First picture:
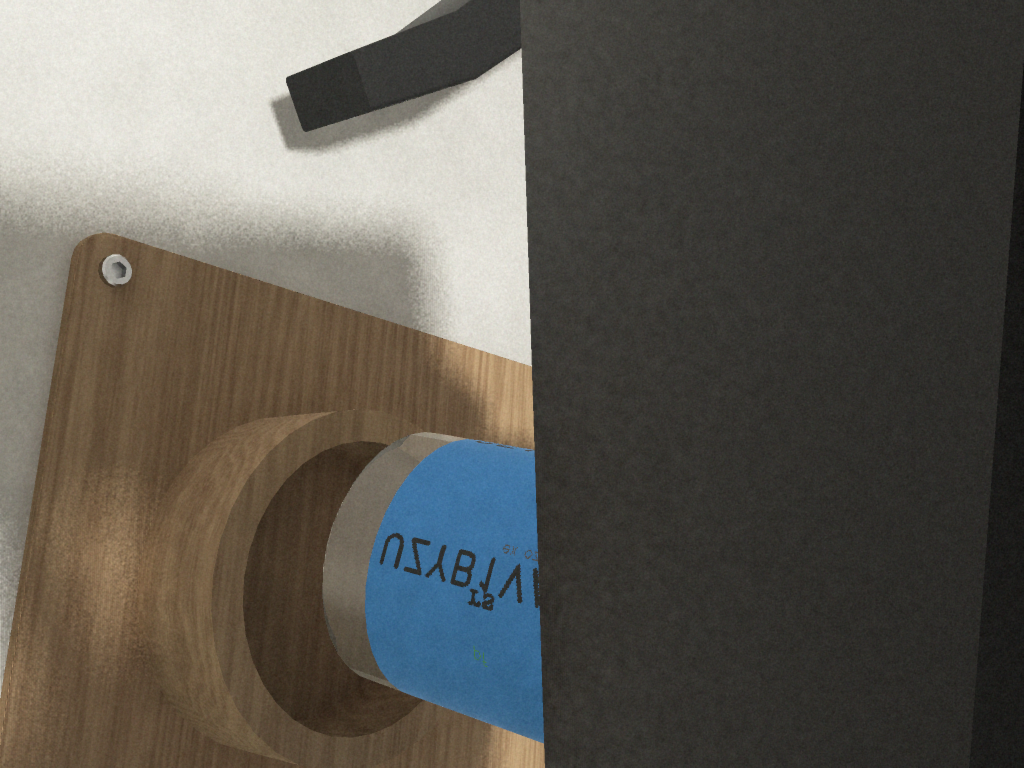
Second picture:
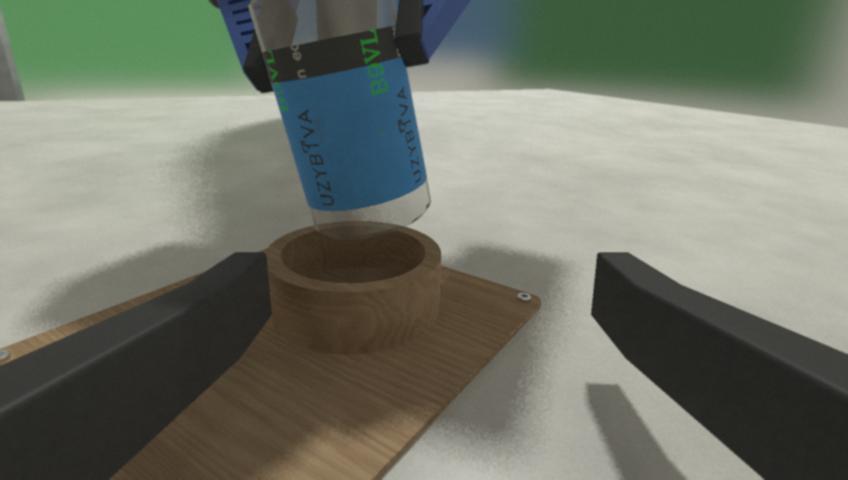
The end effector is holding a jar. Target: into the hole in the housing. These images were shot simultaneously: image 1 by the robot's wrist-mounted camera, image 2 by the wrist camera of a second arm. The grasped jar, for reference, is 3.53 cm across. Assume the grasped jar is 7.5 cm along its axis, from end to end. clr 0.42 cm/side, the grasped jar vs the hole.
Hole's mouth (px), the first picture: (366, 586)
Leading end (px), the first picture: (402, 553)
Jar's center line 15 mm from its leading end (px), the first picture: (487, 575)
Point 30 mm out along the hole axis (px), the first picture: (516, 597)
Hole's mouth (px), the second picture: (354, 250)
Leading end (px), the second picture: (374, 216)
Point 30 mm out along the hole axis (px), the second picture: (352, 153)
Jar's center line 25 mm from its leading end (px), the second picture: (354, 134)
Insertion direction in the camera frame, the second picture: [-0.03, 0.93, 0.38]
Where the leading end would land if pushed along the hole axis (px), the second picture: (374, 250)
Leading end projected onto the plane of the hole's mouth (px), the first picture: (351, 551)

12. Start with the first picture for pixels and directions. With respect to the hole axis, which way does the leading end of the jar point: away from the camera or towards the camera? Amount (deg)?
9 degrees towards

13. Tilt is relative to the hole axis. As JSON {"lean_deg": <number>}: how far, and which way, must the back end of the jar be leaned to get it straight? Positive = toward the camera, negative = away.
{"lean_deg": 9}

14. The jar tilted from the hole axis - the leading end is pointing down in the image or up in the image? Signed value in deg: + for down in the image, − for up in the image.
-9

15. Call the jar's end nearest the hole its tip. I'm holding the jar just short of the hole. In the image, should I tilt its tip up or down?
Down

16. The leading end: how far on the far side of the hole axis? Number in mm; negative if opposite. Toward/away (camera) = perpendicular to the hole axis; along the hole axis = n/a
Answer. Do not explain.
-3.5

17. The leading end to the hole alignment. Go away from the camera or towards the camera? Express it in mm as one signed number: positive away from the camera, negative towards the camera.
3.5
